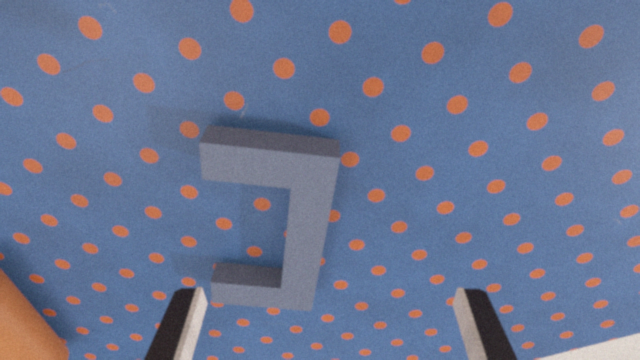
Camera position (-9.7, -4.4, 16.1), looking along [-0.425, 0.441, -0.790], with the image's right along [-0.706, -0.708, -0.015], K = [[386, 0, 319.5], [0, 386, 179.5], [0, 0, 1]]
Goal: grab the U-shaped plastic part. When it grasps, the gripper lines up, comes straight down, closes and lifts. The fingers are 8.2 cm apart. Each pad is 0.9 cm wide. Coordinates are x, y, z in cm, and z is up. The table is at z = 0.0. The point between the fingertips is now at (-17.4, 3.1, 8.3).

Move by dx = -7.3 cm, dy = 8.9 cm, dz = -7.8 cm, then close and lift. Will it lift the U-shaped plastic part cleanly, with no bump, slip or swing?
No

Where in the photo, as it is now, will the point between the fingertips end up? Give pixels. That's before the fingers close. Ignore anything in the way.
(308, 299)

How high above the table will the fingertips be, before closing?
0.5 cm
